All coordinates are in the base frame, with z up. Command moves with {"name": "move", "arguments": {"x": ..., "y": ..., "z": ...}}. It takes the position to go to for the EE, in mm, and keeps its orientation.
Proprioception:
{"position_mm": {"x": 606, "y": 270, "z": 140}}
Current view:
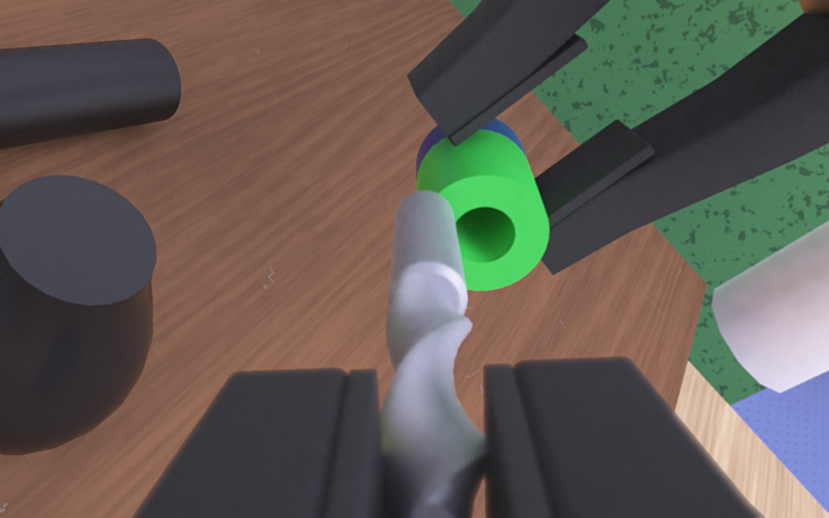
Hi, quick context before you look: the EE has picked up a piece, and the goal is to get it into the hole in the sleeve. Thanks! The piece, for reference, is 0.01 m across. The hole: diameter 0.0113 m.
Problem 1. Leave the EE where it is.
{"name": "move", "arguments": {"x": 606, "y": 270, "z": 140}}
